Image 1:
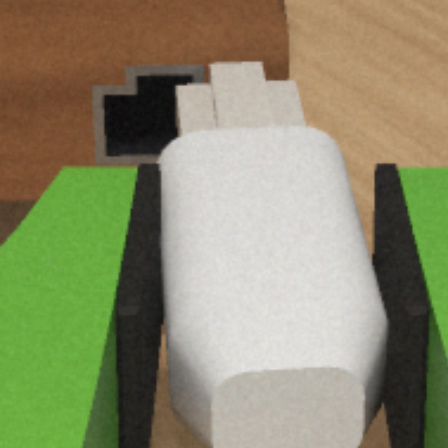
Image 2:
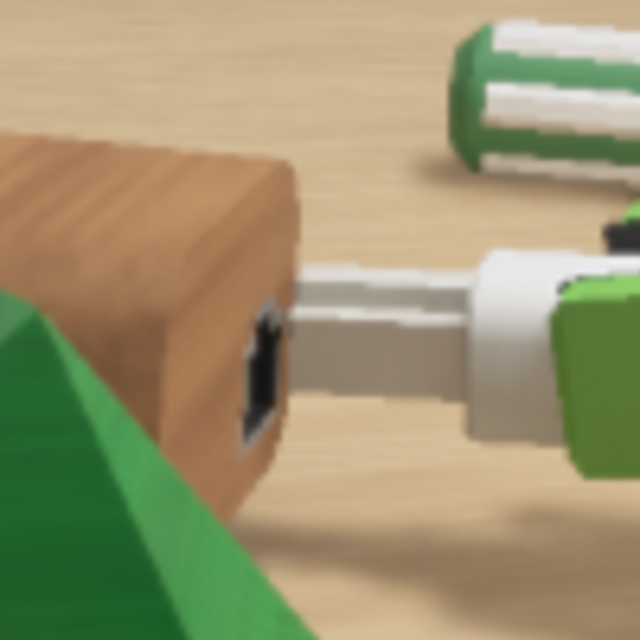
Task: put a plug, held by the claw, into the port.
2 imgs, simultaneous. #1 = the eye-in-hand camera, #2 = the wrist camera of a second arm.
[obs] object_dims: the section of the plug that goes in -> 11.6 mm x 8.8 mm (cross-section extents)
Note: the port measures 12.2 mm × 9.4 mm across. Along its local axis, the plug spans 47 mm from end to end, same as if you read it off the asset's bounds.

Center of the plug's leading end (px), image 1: [235, 110]
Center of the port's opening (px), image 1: [165, 125]
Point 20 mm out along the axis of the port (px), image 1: [165, 243]
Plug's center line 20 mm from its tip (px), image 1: [254, 221]
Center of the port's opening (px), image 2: [261, 383]
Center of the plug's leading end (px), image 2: [298, 335]
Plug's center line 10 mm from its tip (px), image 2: [416, 342]
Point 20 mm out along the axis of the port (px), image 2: [500, 409]
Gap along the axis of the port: 1.4 mm
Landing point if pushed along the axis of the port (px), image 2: [281, 333]
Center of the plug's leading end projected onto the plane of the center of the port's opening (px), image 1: [235, 103]
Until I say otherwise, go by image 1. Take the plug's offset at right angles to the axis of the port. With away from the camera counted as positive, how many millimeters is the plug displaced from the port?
-2.3 mm
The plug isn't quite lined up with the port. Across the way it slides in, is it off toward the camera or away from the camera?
toward
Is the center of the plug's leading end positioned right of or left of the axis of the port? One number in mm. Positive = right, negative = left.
+6.9
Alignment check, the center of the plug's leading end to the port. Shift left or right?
Left
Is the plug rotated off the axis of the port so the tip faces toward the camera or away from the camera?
Away
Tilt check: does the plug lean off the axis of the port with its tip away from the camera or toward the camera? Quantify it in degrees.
2° away
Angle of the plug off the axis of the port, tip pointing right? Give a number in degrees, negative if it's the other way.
-3
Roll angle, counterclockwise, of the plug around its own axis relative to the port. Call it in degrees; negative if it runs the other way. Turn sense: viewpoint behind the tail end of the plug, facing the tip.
+1
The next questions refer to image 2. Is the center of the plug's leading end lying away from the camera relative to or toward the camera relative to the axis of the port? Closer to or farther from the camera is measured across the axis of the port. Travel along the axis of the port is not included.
Away
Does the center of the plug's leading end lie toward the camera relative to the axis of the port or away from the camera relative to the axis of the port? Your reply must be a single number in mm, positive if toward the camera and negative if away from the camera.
-6.0
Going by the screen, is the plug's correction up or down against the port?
The correction is down on the screen.
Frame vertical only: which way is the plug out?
Toward the top
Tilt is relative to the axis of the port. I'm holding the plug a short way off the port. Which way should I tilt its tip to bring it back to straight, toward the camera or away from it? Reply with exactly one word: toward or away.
away
